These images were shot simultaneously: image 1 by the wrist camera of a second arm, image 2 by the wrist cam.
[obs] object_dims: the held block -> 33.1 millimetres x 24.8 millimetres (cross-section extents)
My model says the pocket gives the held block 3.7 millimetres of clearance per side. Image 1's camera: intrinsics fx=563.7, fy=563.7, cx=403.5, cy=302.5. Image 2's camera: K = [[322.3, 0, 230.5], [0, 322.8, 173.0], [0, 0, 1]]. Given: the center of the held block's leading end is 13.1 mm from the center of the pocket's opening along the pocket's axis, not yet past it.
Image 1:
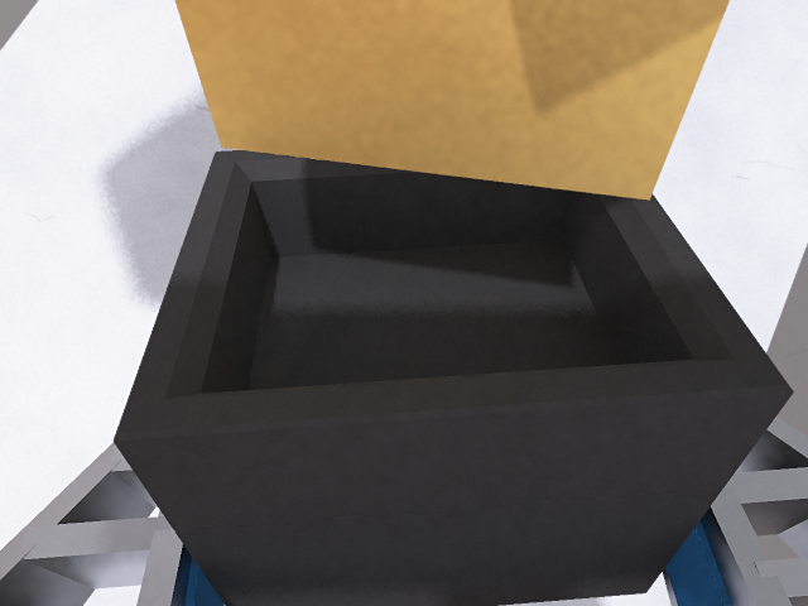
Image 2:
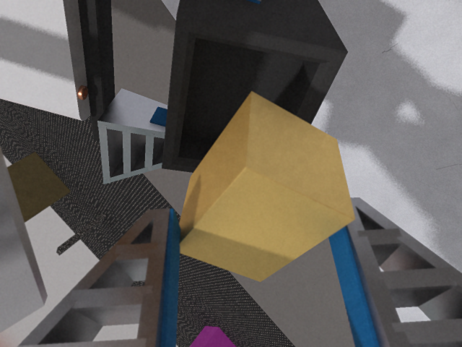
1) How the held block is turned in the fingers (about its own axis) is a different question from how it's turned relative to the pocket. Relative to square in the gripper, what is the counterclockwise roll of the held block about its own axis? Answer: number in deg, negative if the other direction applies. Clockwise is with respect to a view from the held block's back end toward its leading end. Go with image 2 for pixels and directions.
-32
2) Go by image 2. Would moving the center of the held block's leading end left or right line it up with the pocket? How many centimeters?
Left, 0.36 cm
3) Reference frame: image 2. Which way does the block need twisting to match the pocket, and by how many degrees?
Counterclockwise, 17°
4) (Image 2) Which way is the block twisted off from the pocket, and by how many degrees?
Clockwise, 17°
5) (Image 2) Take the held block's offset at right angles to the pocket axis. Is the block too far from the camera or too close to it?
Too far from the camera, by 3.5 mm.
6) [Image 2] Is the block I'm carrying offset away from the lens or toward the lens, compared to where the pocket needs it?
It's offset away from the lens.
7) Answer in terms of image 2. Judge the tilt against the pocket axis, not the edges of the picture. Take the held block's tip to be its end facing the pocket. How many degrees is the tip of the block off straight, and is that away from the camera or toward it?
3°, away from the camera
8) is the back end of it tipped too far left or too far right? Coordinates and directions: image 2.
left
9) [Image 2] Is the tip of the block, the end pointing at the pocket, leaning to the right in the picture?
Yes
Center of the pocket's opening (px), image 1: (430, 238)
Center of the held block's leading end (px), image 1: (450, 89)
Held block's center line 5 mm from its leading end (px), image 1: (452, 33)
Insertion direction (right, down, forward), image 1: [0.02, 0.72, 0.69]
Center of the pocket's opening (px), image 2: (240, 119)
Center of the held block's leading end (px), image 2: (257, 159)
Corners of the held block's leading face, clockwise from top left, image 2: (251, 90), (336, 138), (262, 207), (190, 176)
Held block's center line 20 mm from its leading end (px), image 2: (255, 219)
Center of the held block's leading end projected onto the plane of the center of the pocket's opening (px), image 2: (254, 127)
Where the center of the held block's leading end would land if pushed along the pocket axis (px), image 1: (446, 211)
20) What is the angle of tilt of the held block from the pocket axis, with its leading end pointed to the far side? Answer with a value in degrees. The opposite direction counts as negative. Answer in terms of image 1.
7
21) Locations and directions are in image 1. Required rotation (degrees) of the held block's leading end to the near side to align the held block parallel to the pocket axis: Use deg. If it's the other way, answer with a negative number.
7
